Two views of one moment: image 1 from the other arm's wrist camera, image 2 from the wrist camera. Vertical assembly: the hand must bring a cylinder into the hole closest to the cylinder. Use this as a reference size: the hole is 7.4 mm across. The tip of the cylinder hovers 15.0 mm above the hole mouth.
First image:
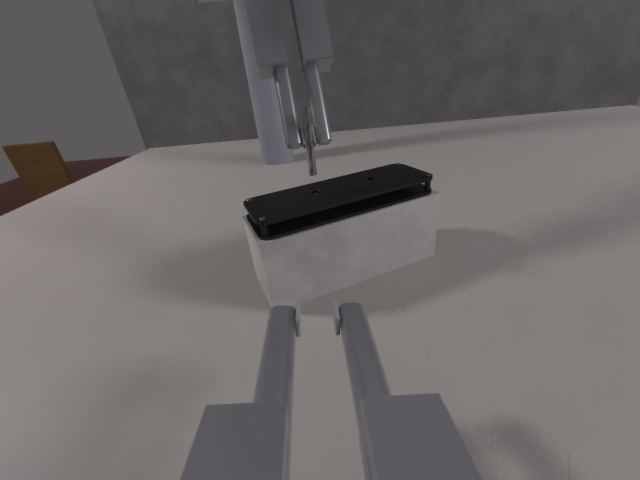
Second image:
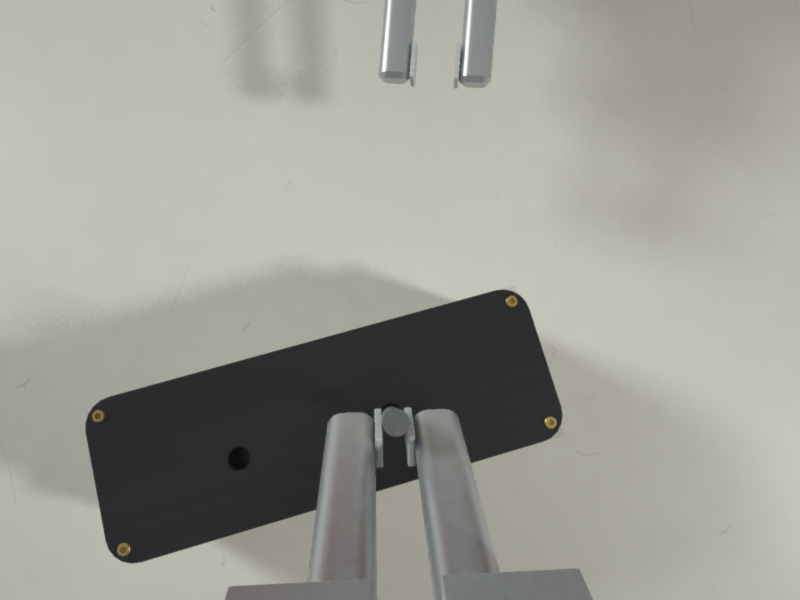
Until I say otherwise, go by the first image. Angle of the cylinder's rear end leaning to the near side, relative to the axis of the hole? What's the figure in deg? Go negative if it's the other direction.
0
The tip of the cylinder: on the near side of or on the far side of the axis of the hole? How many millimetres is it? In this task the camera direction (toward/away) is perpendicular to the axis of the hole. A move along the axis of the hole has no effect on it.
far side, 0.3 mm
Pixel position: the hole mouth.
(315, 192)
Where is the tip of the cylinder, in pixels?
(313, 174)
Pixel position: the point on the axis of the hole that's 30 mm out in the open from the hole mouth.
(311, 156)
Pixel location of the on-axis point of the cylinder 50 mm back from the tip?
(305, 108)
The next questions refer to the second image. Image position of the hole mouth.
(390, 414)
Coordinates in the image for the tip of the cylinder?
(391, 416)
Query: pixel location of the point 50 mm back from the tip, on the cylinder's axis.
(395, 422)
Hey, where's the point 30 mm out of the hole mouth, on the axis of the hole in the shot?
(392, 417)
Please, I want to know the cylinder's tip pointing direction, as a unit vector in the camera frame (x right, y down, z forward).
[-0.04, 0.17, 0.98]
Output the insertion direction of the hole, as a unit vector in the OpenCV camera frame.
[-0.03, 0.17, 0.98]
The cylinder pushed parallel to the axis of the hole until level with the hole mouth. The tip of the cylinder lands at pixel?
(390, 415)
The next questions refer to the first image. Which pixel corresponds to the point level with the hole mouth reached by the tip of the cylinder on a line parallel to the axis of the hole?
(315, 192)
